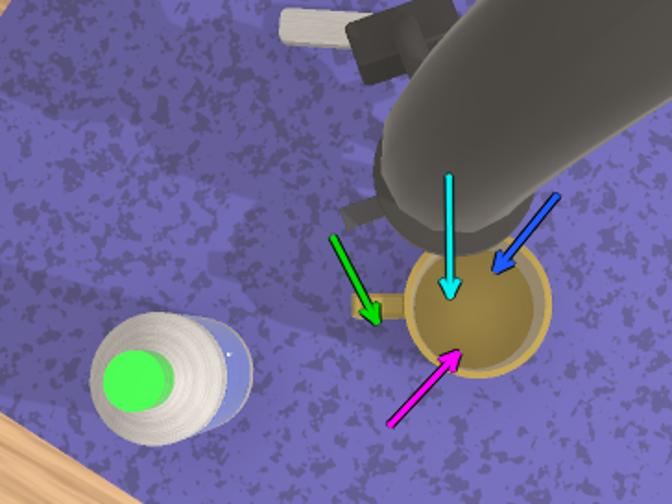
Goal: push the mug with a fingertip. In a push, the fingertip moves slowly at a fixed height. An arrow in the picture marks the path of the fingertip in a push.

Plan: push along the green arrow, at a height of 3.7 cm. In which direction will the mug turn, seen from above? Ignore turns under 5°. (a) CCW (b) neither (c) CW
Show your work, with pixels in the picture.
The push goes from (333, 237) to (376, 321).
In the picture, it goes mostly down.
The center of mass is at (464, 306).
The push's line passes left of the center of mass.
Pushing down, left of the center of mass, turns it counterclockwise.
Answer: a
